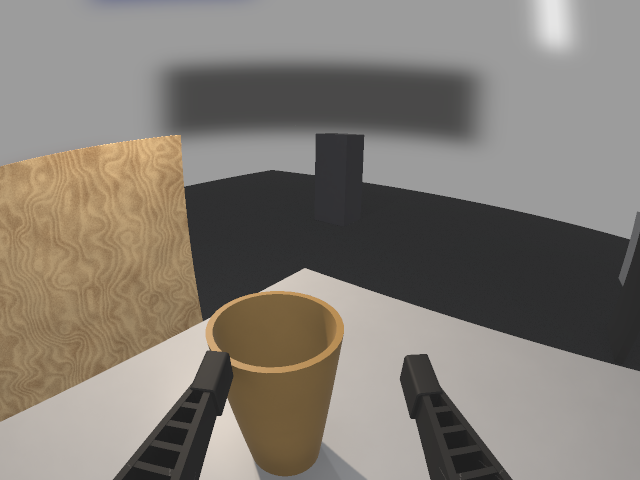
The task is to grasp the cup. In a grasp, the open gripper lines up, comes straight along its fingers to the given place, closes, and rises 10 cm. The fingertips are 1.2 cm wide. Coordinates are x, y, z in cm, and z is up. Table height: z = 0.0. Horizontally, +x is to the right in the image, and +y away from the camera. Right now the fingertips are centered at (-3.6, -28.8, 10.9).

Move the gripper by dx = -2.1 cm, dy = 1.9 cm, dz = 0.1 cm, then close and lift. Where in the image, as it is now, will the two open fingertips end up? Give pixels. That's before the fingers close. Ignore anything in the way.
(199, 332) and (349, 339)

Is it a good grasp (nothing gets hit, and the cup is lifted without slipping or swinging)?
Yes.
